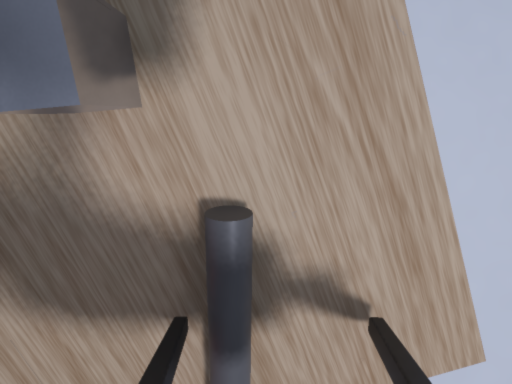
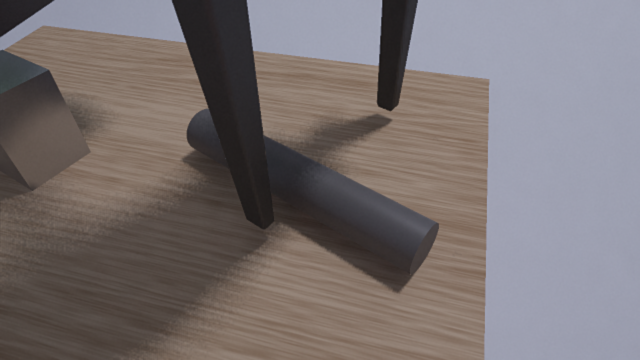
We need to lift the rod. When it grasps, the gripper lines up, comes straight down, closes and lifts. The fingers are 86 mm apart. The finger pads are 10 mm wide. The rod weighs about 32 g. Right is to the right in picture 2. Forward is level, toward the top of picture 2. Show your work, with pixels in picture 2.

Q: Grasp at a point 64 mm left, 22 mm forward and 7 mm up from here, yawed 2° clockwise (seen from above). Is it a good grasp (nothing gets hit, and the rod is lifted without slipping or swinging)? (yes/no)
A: Open fingertips: [110, 165] and [257, 75]
Their height above the table: 14 mm
Way in: clear.
Between the pads: nothing. They close 3 mm to the side of it.
Answer: no
